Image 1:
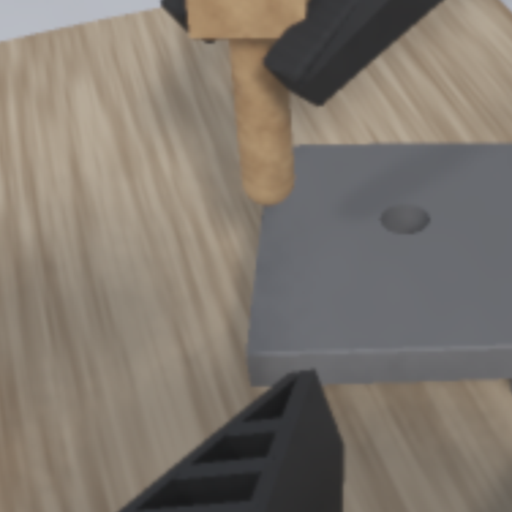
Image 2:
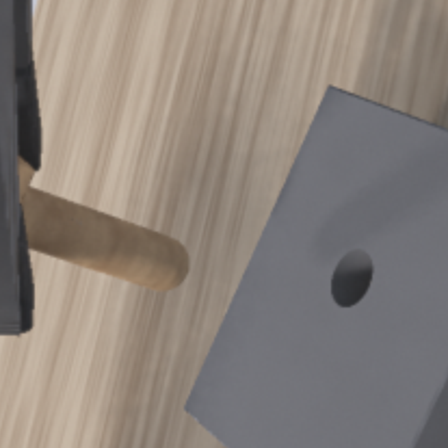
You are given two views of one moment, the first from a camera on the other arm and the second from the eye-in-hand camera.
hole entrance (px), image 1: x=405, y=219
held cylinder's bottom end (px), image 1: x=270, y=200
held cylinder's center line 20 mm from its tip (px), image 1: x=261, y=86
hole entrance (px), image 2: x=351, y=278
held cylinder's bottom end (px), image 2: x=184, y=271
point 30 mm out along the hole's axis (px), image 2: x=173, y=212
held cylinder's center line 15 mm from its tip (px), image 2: x=97, y=241
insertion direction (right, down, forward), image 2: [0.80, 0.27, 0.53]
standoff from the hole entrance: 1.18 cm
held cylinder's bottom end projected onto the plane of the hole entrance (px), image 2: x=247, y=292
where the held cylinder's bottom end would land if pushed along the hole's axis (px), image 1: x=276, y=260

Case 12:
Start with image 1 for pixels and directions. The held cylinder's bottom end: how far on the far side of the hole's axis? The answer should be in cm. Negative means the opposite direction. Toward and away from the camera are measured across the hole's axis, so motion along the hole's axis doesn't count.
-0.88

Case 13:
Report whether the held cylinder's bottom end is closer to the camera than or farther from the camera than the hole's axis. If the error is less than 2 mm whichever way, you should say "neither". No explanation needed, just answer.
closer

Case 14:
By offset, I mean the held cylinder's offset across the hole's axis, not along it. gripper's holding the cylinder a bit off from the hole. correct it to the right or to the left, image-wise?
to the right

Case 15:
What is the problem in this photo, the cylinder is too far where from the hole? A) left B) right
A

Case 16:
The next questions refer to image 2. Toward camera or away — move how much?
22.1 mm toward the camera.

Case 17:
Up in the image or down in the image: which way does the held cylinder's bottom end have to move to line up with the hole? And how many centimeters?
0.70 cm up

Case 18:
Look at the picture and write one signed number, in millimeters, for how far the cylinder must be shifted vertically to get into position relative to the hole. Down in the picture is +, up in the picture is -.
-7.0 mm
